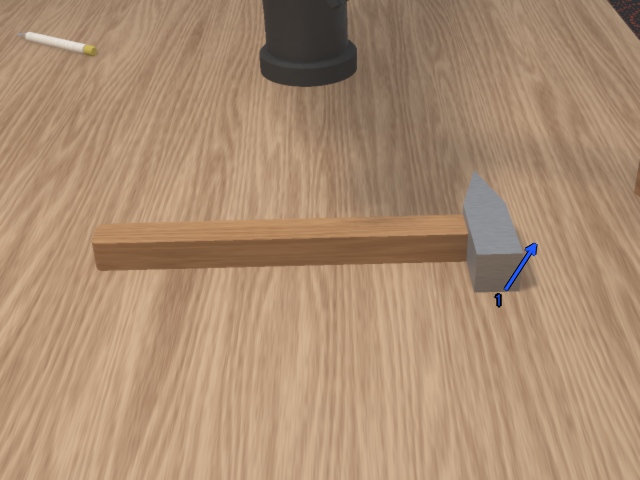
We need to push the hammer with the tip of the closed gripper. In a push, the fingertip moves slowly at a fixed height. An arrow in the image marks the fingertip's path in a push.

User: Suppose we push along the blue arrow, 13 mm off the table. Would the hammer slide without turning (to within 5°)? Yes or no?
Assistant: No
